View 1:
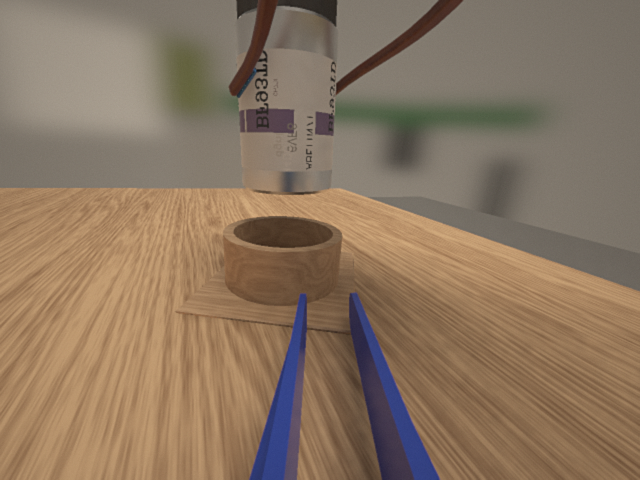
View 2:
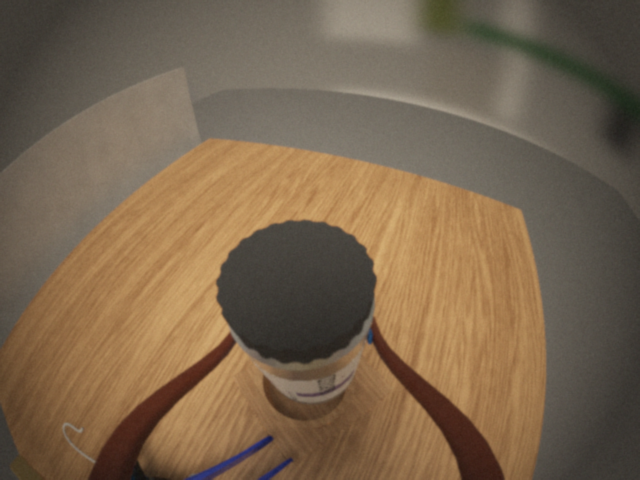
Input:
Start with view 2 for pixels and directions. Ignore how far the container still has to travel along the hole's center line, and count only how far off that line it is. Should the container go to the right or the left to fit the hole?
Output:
It should go to the left.
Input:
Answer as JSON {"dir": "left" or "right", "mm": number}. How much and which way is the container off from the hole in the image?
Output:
{"dir": "right", "mm": 6.6}
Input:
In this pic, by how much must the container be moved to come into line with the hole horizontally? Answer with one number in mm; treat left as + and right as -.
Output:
+6.6 mm
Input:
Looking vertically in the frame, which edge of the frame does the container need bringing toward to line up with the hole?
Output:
The bottom edge
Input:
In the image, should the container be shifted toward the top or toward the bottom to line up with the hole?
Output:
Toward the bottom
